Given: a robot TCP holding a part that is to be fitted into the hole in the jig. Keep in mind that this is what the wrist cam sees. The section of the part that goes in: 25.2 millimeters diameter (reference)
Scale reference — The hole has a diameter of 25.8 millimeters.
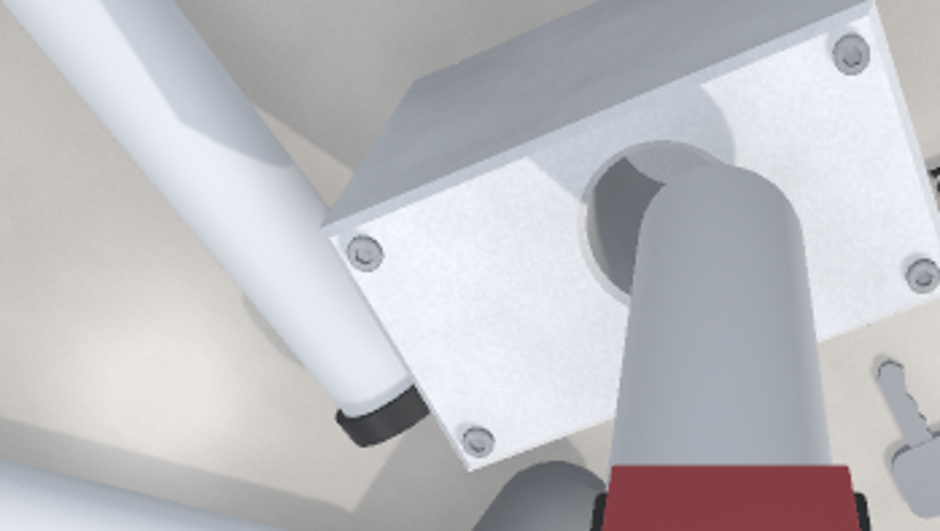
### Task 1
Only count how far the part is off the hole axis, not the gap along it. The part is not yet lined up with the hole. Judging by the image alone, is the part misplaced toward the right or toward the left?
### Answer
Toward the right
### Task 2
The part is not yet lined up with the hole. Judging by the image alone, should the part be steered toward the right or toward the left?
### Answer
Toward the left
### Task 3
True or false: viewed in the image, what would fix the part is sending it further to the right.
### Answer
False
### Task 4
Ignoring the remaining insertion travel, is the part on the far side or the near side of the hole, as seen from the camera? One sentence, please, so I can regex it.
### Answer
It is on the near side.
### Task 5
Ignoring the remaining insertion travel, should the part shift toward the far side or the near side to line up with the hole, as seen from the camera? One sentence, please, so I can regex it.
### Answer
It should shift toward the far side.
